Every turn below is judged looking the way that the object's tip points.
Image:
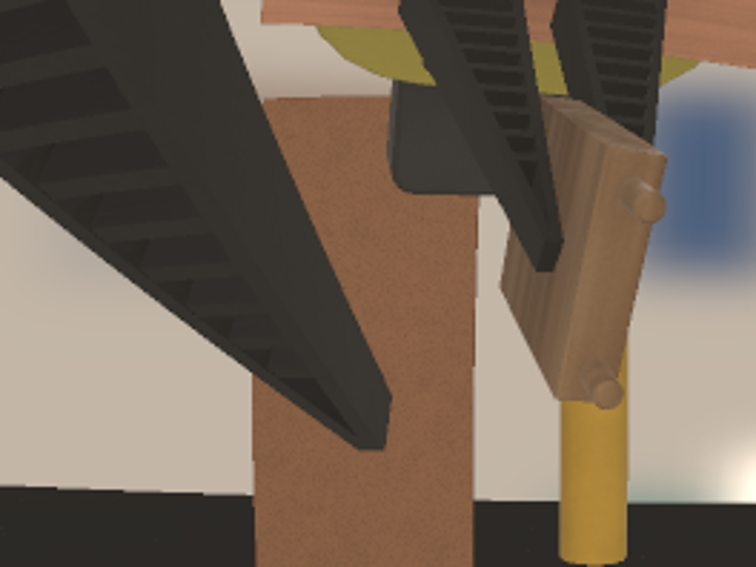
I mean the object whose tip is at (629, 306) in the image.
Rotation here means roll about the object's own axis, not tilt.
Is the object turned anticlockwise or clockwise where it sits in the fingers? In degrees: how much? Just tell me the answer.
4° anticlockwise
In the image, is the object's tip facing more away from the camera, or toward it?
Toward
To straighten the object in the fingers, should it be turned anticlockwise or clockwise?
Clockwise
